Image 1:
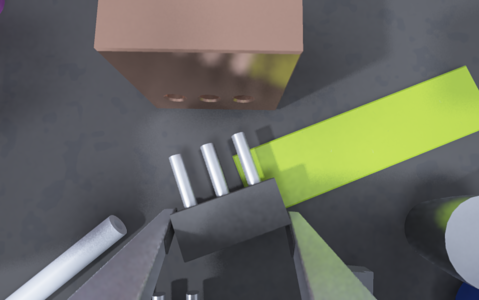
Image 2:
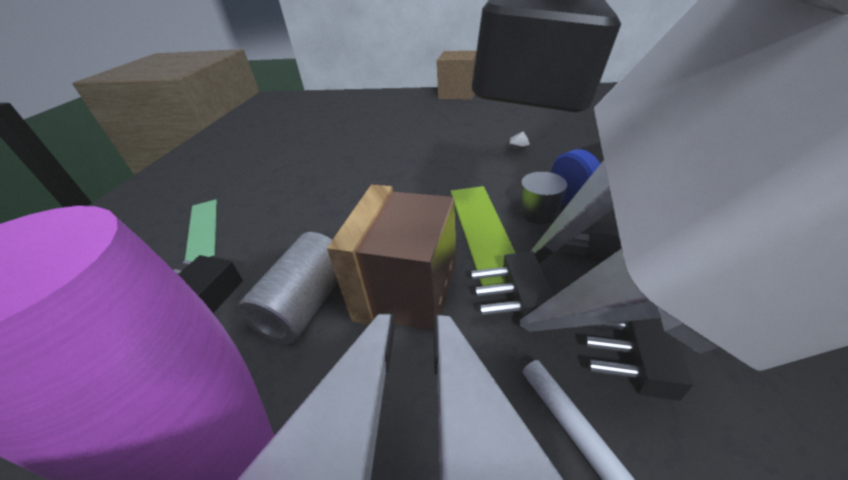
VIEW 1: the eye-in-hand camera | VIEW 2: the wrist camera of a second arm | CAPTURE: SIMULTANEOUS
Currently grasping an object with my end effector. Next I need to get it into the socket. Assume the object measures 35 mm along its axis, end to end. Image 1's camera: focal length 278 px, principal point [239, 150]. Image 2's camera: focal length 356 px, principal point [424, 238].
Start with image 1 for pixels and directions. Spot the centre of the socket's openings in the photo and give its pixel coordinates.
[209, 98]
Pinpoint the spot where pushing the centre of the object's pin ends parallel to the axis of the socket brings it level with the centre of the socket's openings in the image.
[207, 102]
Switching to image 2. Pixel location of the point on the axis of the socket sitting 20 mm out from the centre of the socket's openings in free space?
[484, 284]
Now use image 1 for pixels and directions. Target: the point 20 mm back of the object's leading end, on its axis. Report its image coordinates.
[224, 197]
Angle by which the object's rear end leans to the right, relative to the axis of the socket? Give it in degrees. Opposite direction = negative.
20
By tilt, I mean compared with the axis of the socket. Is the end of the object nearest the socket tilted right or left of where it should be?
left
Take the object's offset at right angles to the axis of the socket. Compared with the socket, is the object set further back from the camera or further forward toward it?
Further back
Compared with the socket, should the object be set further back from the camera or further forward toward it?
Further forward
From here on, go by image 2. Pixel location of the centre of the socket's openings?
[446, 279]
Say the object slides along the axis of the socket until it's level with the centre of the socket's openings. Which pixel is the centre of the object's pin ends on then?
[446, 287]
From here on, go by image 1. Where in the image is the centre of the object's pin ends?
[206, 145]
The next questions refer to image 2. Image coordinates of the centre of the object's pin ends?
[476, 291]
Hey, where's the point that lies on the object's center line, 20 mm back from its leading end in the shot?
[514, 287]
